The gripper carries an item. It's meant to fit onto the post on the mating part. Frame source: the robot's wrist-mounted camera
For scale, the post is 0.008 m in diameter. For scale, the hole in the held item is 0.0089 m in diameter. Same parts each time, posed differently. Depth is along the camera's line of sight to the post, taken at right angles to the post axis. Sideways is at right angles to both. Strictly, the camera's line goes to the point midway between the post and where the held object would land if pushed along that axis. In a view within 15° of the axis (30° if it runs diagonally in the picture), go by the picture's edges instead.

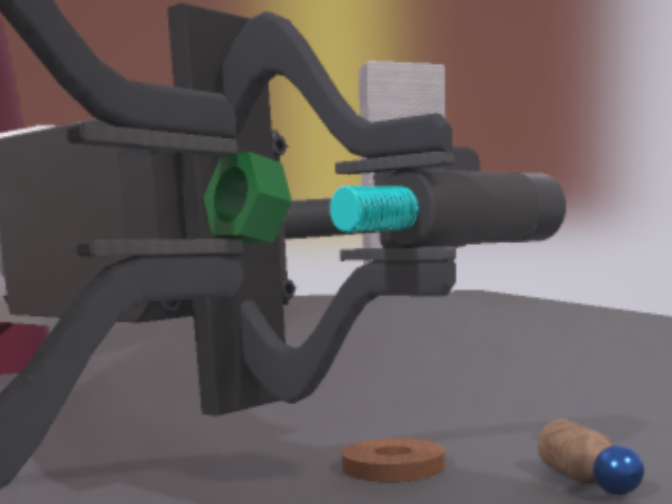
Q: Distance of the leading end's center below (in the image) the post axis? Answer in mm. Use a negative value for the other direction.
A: -0.8
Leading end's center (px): (264, 204)
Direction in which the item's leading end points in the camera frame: [0.66, 0.07, 0.75]

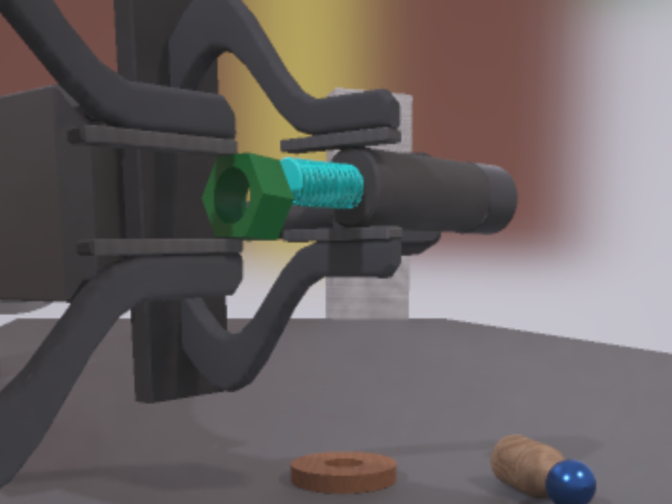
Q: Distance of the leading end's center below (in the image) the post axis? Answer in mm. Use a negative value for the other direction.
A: 3.6
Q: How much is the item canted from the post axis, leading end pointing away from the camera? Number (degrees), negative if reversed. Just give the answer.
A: 1
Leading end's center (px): (264, 201)
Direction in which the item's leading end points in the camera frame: [0.61, -0.04, 0.79]

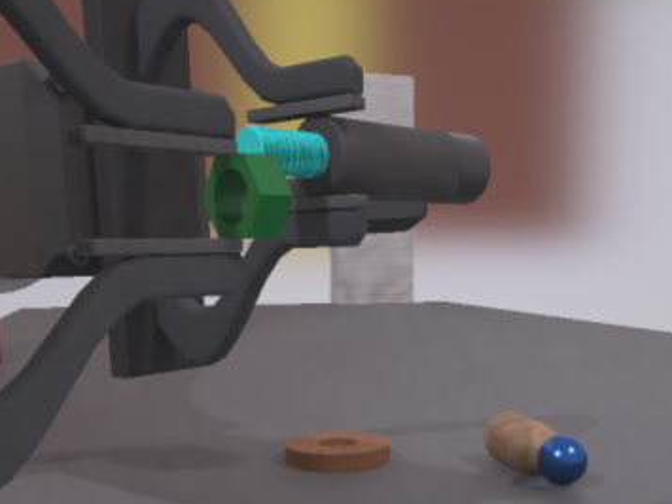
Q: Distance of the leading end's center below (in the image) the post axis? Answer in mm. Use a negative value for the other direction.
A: 7.6
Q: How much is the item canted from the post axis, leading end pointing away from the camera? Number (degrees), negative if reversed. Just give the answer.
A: 0
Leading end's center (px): (264, 198)
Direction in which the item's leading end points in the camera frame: [0.64, -0.14, 0.75]

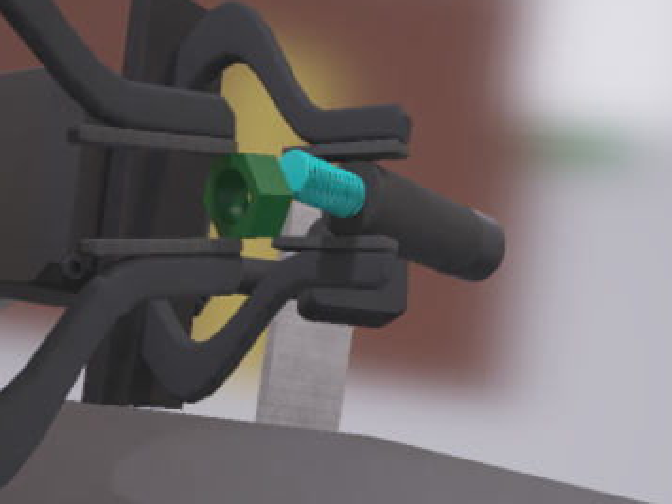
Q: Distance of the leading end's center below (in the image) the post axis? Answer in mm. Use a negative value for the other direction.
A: 5.3
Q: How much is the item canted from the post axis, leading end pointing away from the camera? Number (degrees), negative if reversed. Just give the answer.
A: -1
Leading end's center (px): (264, 198)
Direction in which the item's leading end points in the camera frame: [0.64, -0.14, 0.75]

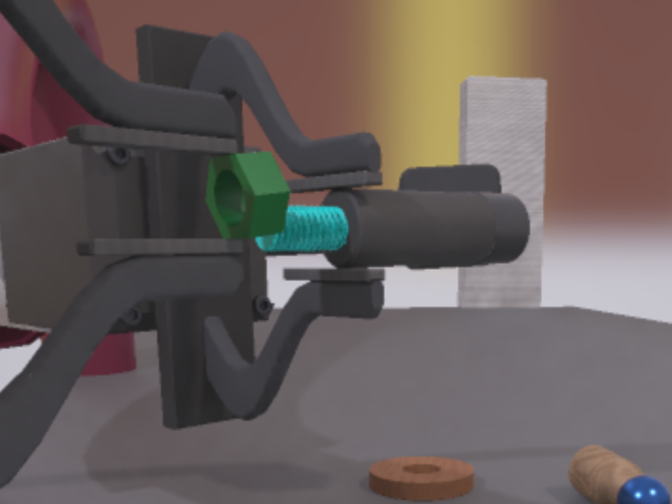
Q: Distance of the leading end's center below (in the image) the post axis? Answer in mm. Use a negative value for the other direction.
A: -5.7
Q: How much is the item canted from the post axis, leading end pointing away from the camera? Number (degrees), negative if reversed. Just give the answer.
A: 4
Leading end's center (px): (265, 194)
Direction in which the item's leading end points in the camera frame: [0.71, -0.25, 0.66]

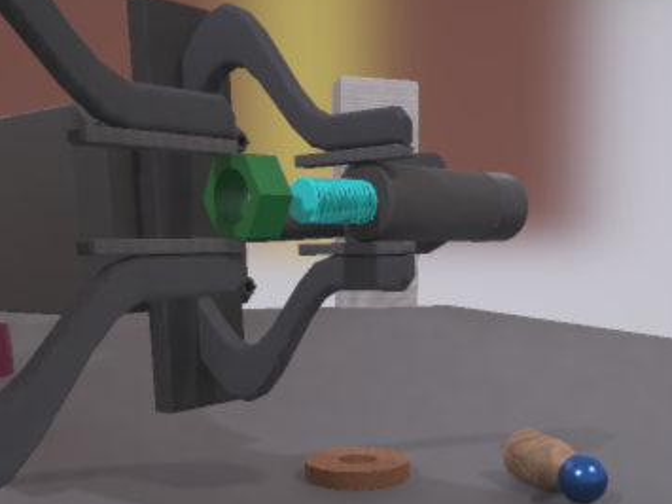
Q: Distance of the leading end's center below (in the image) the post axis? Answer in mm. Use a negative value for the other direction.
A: 0.0
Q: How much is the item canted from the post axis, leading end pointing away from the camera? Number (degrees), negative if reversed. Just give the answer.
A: 0
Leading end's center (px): (264, 198)
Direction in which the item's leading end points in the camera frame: [0.64, -0.14, 0.75]

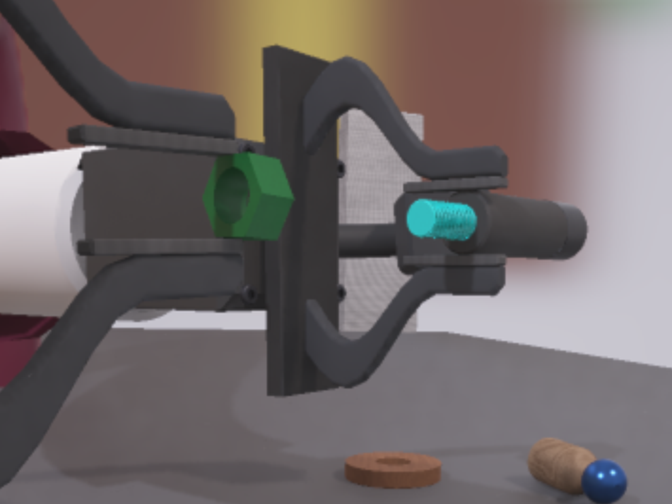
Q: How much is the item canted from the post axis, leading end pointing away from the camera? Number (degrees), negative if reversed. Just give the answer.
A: 1
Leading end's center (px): (264, 201)
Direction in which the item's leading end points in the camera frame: [0.62, -0.04, 0.78]
